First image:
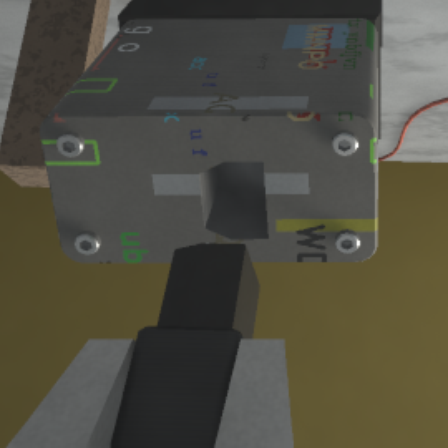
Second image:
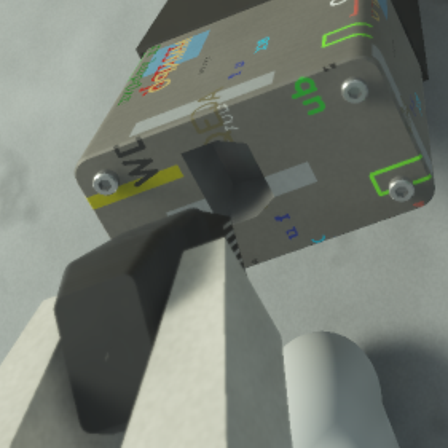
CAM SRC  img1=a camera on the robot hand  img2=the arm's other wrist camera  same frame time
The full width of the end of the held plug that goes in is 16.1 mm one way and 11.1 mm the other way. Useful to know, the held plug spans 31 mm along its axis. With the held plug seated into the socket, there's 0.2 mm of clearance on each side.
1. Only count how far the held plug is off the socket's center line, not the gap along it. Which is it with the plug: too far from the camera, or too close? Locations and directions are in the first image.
Too close to the camera, 1.9 mm.

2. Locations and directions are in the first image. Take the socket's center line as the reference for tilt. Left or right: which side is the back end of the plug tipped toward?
Right

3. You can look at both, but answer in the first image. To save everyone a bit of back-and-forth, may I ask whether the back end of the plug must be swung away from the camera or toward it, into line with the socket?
Toward

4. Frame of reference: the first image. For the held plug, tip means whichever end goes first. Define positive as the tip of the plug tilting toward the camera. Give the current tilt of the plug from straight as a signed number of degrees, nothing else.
26.3
